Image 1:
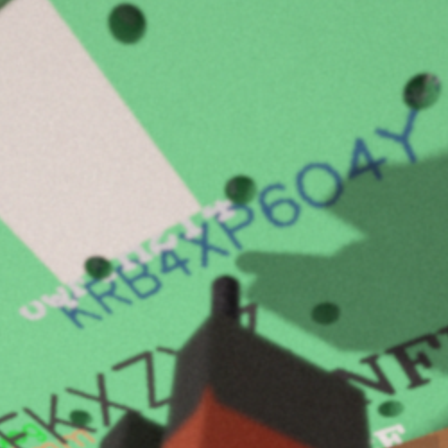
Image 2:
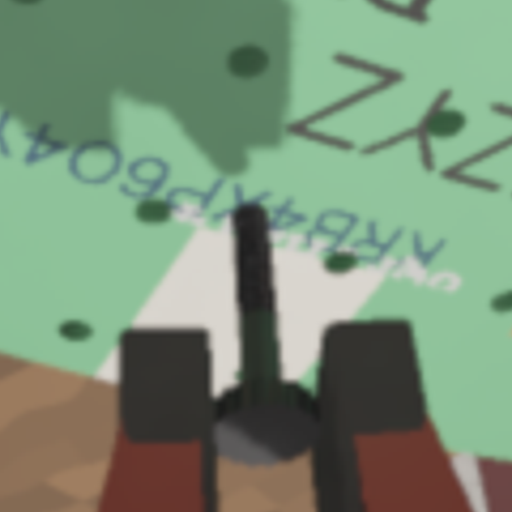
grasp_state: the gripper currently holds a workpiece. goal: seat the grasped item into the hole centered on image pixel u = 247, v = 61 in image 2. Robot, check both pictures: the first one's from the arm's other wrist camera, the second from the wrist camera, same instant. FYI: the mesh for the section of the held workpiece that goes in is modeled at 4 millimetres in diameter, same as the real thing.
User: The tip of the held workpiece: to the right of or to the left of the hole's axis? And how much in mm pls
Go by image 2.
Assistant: 1.2 mm left
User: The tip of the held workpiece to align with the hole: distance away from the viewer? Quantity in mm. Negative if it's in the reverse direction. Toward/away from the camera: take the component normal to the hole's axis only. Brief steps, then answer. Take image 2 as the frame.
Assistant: Image 2: tip at (250, 214), hole at (247, 61)
Image 1: tip at (225, 285), hole at (325, 313)
Let g be the gap along the axis, d the offset away from image 2's camera, and s the offset to the right in image 2
s ≈ -1.2 mm
In image 2 it looks 15.8 mm out along the axis: 0.64 g + 0.77 d + 0.01 s = 15.8
In image 1 it looks -4.8 mm out along the axis: 0.65 g - 0.45 d + 0.61 s = -4.8
Solving: g = 5.1 mm, d = 16.3 mm
Answer: -16.3
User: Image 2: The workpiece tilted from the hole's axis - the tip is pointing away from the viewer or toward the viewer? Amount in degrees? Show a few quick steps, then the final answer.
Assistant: Tip at (250, 214)
20 mm back along its center line: (260, 364)
If it were straight, that would be at (263, 369)
The difference has a component of 5.7 px toward the viewer
At about 6.38 px/mm, that's 5.7 / 6.38 = 0.9 mm
Its back end leans asin(0.9 / 20) = 3° that way, so its tip points away from the viewer
Answer: 3° away
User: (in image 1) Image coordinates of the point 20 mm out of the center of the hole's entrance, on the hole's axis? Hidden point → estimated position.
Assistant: (333, 420)
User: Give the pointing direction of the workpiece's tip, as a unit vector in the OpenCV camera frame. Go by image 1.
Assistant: [0.04, -0.73, 0.68]
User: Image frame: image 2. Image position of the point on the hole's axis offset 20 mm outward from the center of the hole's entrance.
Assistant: (262, 209)
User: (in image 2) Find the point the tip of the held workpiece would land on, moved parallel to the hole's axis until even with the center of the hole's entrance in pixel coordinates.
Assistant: (246, 179)
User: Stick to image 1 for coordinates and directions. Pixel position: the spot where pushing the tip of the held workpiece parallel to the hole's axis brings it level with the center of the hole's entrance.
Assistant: (227, 261)
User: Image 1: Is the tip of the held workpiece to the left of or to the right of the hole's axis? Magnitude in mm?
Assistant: 13.3 mm left
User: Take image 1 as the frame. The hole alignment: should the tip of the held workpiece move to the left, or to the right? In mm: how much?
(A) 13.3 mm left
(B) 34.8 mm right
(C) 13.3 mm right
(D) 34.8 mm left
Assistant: C
